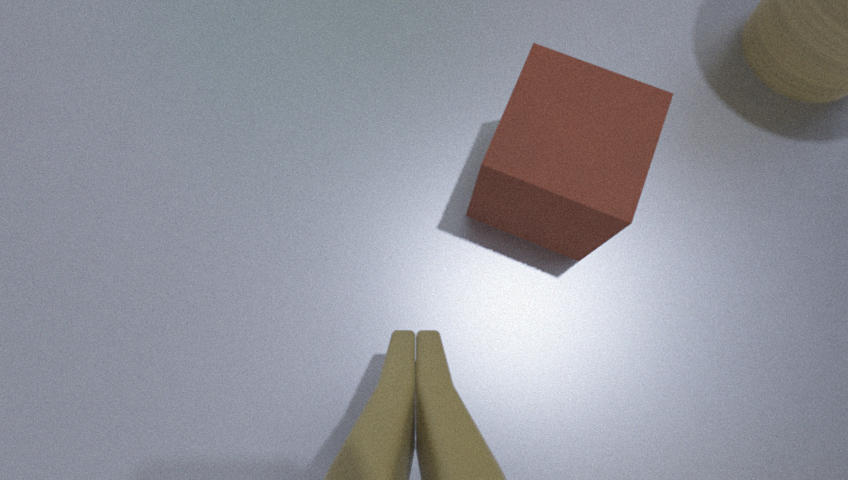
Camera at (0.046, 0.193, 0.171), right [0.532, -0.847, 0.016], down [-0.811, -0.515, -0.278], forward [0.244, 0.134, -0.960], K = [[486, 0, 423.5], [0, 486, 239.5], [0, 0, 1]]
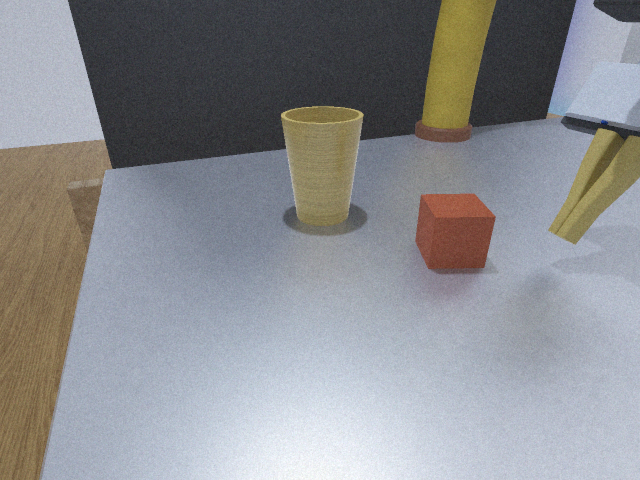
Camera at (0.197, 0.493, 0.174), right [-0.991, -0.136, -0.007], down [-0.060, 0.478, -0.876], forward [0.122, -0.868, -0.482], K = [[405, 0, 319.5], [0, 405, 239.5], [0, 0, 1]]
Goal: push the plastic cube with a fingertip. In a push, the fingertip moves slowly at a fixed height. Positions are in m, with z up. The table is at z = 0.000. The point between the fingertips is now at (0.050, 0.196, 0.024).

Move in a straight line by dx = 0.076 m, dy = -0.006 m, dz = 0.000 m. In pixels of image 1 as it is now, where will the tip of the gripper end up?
(554, 172)

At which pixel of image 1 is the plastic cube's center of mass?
(558, 161)

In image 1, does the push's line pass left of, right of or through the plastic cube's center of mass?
Through it

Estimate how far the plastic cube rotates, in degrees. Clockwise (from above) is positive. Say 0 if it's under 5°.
0

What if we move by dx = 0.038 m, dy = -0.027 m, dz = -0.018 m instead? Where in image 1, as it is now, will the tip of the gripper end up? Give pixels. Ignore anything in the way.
(541, 311)

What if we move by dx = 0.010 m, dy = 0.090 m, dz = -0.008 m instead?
(207, 194)

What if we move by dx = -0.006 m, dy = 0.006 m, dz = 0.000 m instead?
(388, 371)

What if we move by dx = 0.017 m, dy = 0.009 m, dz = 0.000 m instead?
(419, 297)
